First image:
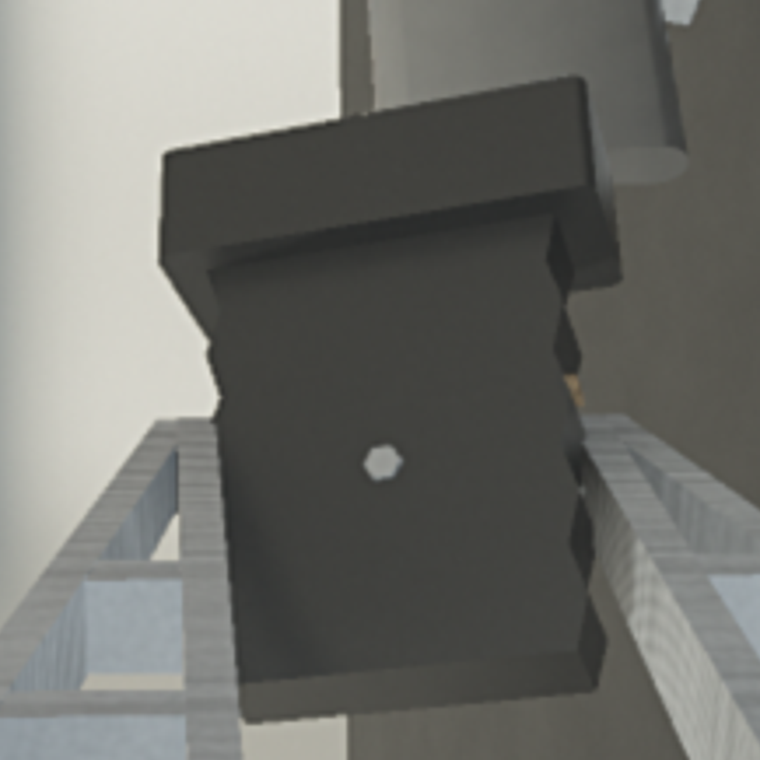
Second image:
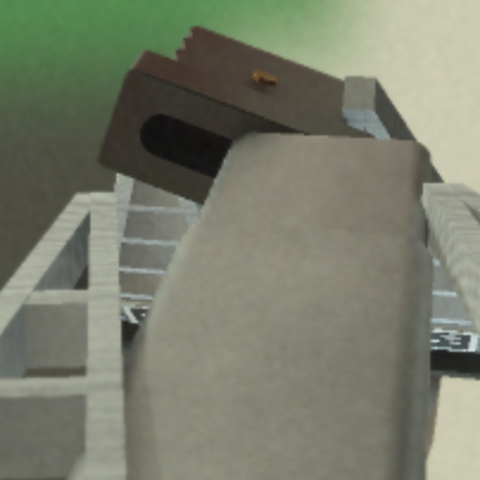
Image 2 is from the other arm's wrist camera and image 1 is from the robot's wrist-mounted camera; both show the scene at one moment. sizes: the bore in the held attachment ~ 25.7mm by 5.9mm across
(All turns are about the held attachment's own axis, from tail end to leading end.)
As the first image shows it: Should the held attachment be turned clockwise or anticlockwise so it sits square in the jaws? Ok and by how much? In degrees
19 deg clockwise
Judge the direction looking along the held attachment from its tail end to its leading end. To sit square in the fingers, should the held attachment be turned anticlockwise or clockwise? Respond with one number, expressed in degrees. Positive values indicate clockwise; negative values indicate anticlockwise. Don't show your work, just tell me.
19
